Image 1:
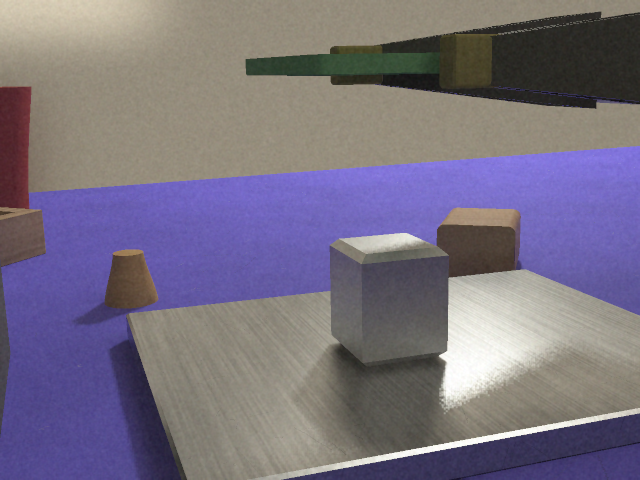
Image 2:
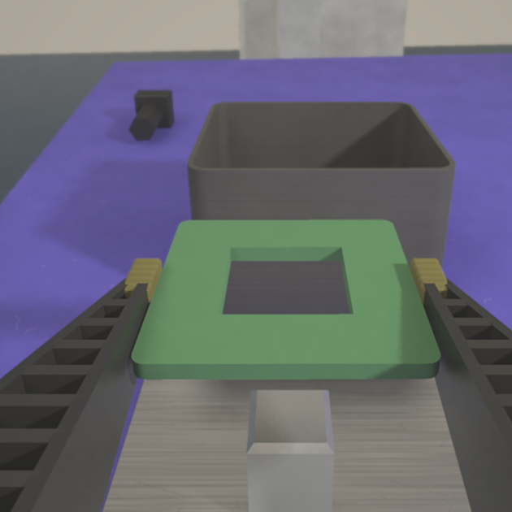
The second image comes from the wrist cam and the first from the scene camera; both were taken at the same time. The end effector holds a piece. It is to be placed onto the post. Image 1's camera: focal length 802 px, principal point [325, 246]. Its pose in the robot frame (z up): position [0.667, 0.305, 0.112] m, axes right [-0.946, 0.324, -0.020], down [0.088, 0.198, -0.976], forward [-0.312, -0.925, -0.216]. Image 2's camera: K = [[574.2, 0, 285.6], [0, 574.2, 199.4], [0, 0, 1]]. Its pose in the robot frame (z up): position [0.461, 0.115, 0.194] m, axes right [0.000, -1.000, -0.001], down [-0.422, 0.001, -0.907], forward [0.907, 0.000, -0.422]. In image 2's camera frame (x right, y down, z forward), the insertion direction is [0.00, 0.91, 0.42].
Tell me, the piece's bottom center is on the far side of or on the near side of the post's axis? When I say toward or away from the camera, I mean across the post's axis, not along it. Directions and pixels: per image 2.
near side

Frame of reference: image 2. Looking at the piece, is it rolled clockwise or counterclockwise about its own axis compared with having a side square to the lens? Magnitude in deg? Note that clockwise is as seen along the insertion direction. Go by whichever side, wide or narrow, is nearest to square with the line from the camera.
0°

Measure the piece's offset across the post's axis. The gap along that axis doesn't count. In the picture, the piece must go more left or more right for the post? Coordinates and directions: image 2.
More right
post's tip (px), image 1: [387, 242]
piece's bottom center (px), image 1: [395, 73]
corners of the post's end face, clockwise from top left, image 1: [338, 238], [406, 232], [438, 246], [366, 253]
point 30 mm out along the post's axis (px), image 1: [386, 128]
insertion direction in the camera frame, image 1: [0.02, 0.98, 0.22]
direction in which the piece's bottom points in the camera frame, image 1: [0.02, 0.98, 0.22]
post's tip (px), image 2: [290, 415]
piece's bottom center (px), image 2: [286, 292]
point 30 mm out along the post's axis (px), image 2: [290, 330]
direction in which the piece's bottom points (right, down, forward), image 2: [0.00, 0.91, 0.42]
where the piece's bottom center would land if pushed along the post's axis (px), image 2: [286, 420]
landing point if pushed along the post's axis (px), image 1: [395, 242]
